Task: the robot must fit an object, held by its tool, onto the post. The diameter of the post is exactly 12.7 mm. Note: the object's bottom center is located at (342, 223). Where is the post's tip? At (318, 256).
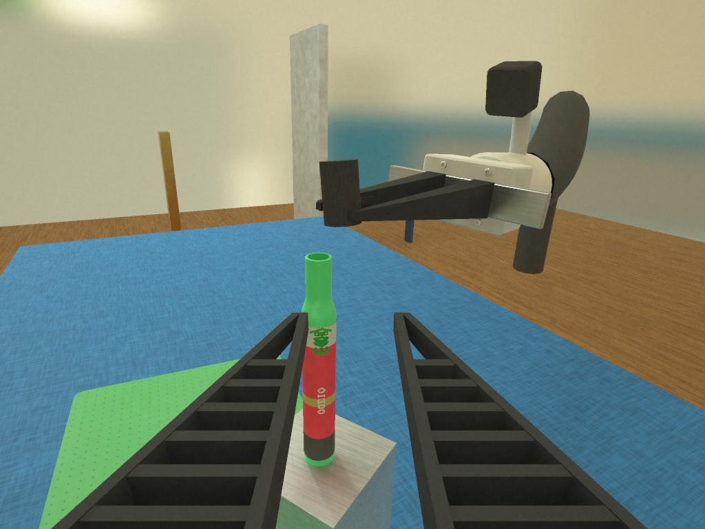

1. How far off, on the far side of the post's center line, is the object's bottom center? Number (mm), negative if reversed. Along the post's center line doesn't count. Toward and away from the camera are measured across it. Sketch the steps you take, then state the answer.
Bottom at (342, 223), post at (318, 256)
Gap along the axis ≈ 13.0 mm
Pushed straight on, it lands at (342, 248)
Its miss has a component of 8.1 px away from the camera
Scale that way ≈ 0.65 px/mm
Offset = 8.1 / 0.65 = 12.5 mm
Answer: +12.5
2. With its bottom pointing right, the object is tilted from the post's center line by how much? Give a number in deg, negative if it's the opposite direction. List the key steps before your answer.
Bottom at (342, 223)
30 mm back along its center line: (338, 161)
If it were straight, that would be at (343, 161)
The difference has a component of 5.2 px left
At about 2.12 px/mm, that's 5.2 / 2.12 = 2.5 mm
Its top leans asin(2.5 / 30) = 5° that way, so its bottom points right
Answer: +5
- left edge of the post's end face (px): (305, 256)
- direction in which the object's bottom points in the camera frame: [0.06, 0.96, 0.27]
